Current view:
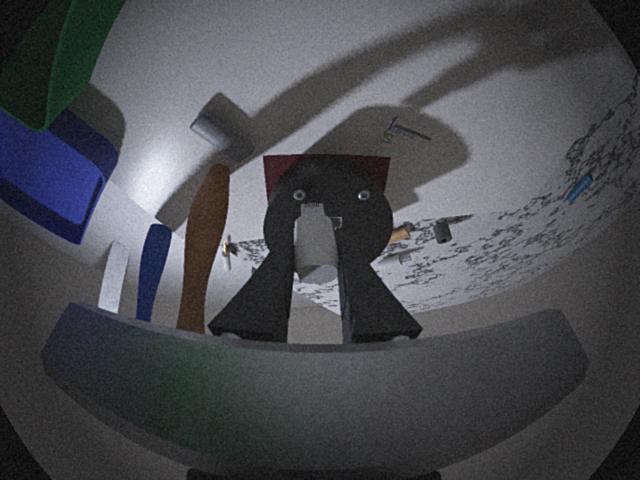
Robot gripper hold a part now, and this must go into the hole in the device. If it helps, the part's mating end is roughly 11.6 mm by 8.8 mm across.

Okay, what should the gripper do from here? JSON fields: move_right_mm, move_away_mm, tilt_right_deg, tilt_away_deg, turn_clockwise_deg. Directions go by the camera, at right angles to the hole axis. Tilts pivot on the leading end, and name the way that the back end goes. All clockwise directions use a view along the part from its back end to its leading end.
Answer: {"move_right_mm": 10.4, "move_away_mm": 16.5, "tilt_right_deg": -1, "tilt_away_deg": 0, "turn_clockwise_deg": 0}

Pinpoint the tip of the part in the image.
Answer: [311, 208]

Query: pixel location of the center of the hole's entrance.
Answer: [331, 222]

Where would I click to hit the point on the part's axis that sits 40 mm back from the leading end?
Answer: [316, 261]

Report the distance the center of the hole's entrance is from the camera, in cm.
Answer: 13.7 cm

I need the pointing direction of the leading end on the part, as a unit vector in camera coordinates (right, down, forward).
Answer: [-0.08, -0.64, 0.76]

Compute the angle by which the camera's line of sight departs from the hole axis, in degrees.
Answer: 36°

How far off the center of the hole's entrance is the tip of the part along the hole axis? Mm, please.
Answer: 8 mm

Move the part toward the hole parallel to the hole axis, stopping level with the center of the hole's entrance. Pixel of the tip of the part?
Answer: [311, 201]

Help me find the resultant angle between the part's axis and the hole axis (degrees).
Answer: 1°
